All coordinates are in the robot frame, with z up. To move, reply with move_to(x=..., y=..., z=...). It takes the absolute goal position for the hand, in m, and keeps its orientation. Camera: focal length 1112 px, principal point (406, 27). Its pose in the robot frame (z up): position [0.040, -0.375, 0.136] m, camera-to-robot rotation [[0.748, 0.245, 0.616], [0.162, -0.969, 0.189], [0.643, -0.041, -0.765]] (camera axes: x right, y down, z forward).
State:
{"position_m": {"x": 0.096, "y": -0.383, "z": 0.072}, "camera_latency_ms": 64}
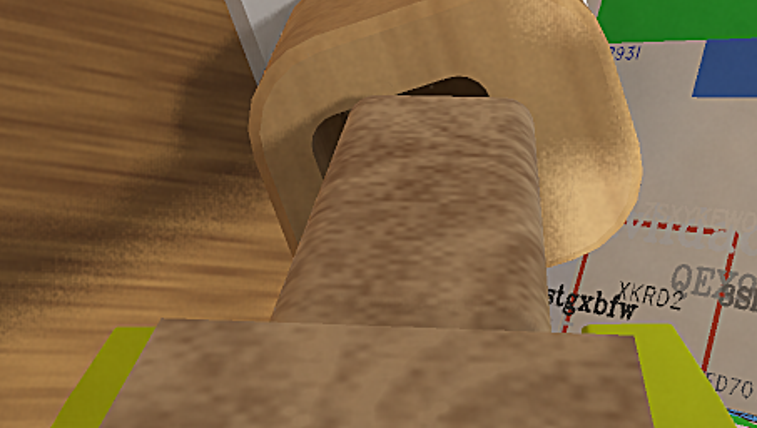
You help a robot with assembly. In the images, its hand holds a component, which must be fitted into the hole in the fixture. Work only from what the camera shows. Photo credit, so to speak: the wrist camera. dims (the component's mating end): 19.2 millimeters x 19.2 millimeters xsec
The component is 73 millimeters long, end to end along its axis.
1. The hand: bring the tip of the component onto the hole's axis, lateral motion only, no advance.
move_to(x=0.095, y=-0.385, z=0.070)
